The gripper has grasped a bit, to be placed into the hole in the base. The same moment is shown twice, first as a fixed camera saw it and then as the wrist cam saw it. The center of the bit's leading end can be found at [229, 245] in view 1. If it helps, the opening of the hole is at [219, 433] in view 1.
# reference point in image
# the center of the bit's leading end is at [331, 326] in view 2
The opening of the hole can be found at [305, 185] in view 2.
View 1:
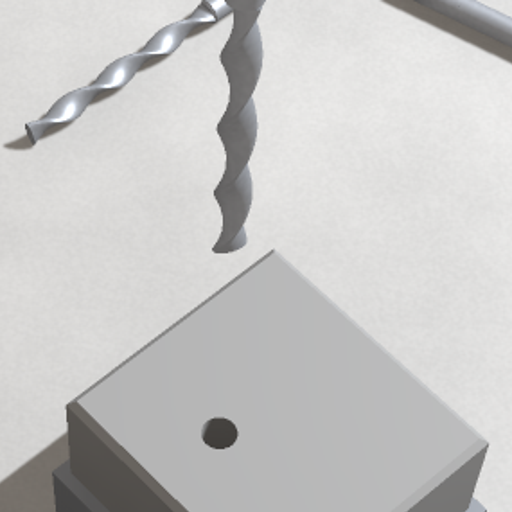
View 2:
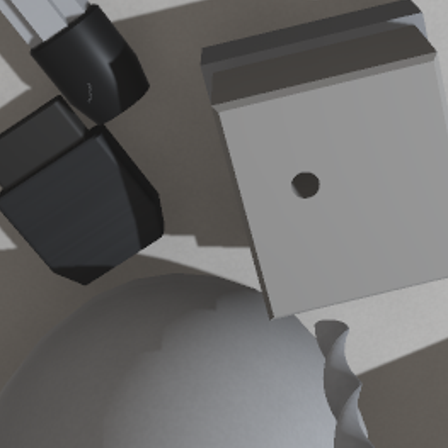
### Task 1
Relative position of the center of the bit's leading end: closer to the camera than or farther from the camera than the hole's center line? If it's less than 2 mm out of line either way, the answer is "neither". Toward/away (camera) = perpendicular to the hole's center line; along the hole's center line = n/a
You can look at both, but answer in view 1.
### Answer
neither
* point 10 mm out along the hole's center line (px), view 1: [222, 391]
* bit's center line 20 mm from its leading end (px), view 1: [237, 122]
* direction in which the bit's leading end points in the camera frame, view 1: [0.00, 0.41, 0.91]
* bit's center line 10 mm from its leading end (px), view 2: [341, 379]
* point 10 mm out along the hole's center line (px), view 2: [311, 212]
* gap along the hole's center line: 39.8 mm
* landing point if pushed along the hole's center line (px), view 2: [303, 185]
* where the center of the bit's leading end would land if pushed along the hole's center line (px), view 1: [217, 434]
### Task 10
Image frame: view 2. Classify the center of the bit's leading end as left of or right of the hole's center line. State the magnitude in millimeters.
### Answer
0.3 mm left
